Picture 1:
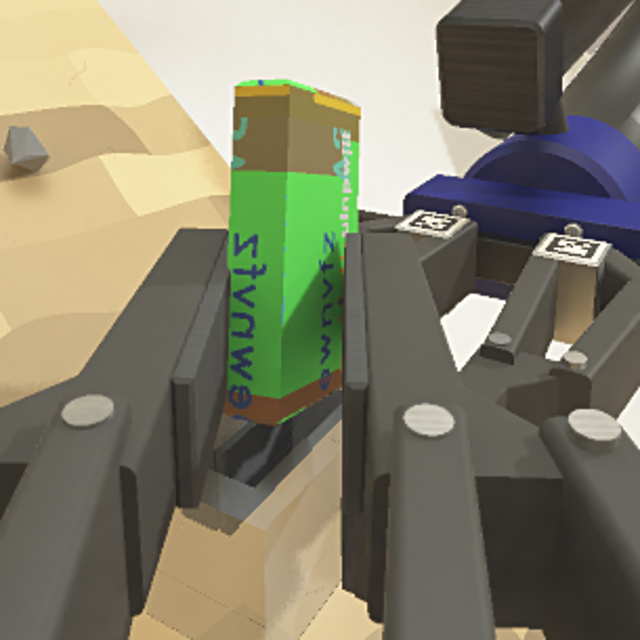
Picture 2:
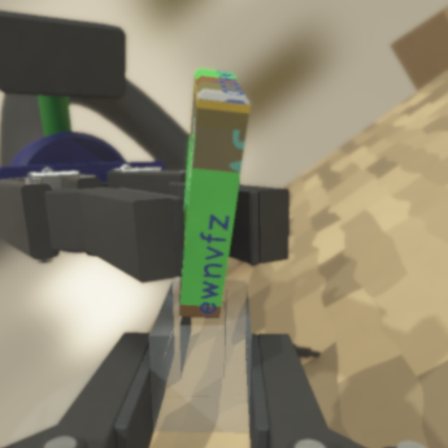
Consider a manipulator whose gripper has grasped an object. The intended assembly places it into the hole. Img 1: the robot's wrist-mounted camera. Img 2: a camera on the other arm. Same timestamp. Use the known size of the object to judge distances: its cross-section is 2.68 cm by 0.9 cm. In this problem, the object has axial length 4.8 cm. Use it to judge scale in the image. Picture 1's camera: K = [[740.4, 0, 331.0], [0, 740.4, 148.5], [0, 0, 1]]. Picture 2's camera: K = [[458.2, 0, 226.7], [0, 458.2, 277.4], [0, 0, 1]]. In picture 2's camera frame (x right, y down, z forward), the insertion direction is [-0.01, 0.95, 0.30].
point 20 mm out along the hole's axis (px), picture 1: (279, 307)
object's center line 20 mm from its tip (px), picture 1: (297, 269)
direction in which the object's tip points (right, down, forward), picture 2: [-0.12, 0.84, 0.53]
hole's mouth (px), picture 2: (205, 303)
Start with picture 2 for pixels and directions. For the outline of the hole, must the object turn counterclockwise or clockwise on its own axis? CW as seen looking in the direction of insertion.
clockwise
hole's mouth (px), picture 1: (280, 425)
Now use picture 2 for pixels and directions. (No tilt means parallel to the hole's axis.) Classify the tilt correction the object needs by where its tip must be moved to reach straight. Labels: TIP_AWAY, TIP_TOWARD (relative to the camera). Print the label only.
TIP_TOWARD
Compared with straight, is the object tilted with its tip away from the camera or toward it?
It's tilted with its tip away from the camera.
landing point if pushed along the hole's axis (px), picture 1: (293, 427)
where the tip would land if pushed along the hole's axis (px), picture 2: (197, 304)
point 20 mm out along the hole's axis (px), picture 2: (204, 225)
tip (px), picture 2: (197, 286)
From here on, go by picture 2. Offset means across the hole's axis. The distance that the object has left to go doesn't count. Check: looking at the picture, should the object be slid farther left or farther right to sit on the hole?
Farther right
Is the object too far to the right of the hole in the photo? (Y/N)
N
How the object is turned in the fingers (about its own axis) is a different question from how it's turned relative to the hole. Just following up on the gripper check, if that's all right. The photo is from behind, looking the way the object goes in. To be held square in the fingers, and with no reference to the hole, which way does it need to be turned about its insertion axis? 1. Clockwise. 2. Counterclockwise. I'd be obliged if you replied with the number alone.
2
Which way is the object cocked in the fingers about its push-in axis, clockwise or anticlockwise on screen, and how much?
clockwise, 23.3°
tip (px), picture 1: (293, 400)
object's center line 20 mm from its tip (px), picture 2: (205, 213)
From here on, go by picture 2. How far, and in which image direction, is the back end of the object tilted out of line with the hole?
6.0° to the right
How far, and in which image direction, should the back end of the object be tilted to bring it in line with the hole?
6.0° to the left
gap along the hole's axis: 5 mm
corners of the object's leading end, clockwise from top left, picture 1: (231, 418), (307, 380), (345, 385), (275, 425)
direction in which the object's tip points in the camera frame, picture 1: [-0.03, 1.00, -0.06]
